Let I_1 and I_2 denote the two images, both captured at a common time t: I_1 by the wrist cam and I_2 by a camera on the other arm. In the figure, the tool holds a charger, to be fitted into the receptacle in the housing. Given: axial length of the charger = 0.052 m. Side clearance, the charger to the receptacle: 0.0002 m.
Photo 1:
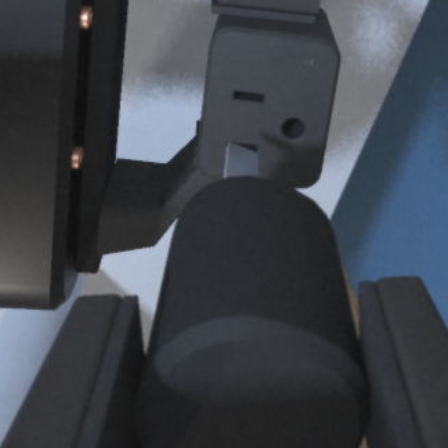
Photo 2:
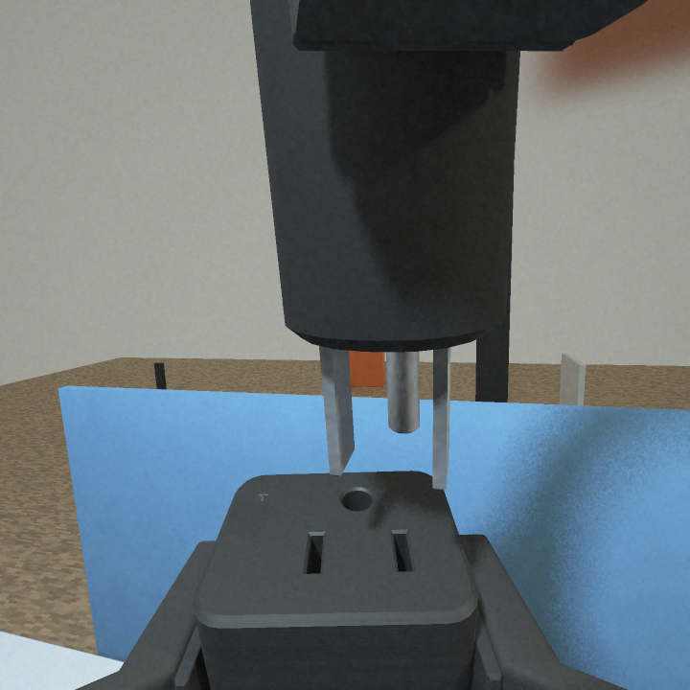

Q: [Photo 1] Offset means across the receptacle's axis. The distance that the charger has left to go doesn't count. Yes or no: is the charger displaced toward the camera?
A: No
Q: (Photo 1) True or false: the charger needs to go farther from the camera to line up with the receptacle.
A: False
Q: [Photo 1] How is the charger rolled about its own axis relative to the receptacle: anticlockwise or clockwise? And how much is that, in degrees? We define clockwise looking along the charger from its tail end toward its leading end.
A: 16.5° clockwise
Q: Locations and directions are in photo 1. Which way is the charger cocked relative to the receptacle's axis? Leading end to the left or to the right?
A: Left
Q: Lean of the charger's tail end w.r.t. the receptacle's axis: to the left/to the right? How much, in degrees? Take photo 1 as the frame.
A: 1.8° right
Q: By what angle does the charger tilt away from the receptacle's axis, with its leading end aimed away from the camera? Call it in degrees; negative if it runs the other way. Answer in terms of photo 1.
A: 1.1
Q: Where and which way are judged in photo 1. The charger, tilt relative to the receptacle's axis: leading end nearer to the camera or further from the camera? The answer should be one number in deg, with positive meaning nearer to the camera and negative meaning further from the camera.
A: -1.1
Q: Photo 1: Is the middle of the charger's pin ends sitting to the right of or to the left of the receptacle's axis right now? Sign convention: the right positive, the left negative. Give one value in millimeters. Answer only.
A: -3
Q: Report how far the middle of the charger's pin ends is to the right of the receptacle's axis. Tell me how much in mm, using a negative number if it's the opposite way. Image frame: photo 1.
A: -3
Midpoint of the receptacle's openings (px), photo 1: (267, 126)
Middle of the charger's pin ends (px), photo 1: (252, 185)
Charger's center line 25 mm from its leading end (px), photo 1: (253, 268)
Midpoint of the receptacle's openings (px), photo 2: (357, 524)
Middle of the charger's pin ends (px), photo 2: (397, 448)
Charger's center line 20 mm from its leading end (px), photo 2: (393, 307)
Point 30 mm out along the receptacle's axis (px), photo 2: (351, 343)
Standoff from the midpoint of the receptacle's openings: 15 mm
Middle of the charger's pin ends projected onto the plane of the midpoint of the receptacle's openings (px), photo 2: (397, 534)
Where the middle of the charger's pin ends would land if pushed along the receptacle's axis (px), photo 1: (254, 148)
